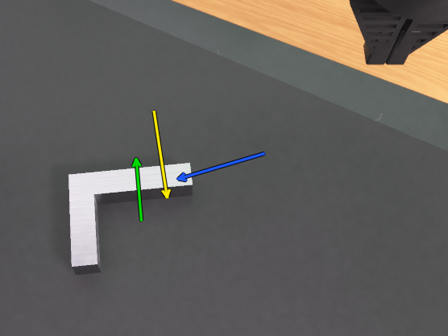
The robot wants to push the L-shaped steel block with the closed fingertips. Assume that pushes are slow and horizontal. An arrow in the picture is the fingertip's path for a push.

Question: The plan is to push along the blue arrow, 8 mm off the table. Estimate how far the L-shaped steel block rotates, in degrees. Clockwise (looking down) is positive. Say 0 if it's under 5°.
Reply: 0
